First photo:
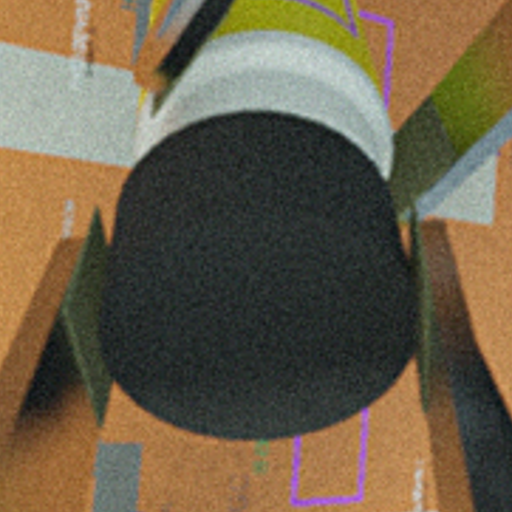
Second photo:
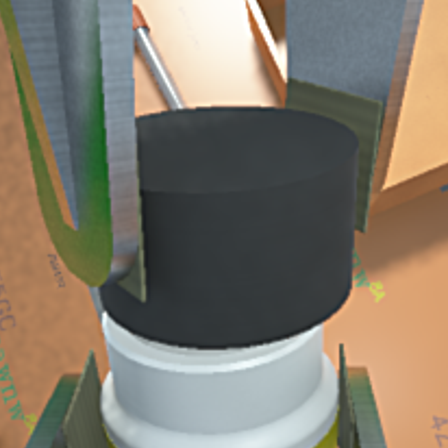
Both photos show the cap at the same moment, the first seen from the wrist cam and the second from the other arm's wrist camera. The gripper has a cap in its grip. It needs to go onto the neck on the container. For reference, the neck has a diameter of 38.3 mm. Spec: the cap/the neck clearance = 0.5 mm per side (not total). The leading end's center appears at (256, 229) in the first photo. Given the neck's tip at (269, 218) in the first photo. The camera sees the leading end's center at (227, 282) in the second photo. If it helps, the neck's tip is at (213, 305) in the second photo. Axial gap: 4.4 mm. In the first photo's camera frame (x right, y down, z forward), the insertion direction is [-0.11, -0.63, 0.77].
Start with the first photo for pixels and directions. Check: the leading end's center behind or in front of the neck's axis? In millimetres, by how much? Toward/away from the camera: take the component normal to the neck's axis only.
1.5 mm in front
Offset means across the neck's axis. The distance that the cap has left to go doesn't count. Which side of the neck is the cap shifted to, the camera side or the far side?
The camera side, 1.5 mm.
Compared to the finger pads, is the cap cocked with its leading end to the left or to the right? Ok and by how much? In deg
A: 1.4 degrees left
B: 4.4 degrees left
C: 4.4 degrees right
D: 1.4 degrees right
B
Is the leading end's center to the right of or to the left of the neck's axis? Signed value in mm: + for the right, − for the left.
-2.1
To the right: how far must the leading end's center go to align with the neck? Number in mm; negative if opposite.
2.1
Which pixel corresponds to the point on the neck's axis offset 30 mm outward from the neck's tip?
(280, 356)
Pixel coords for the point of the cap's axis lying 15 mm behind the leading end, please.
(260, 295)
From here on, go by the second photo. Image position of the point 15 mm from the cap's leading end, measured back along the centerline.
(221, 197)
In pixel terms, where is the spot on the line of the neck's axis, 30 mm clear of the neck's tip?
(198, 129)
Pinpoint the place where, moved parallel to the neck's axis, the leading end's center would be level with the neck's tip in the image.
(228, 304)
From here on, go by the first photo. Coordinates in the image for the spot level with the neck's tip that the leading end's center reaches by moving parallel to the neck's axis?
(255, 211)
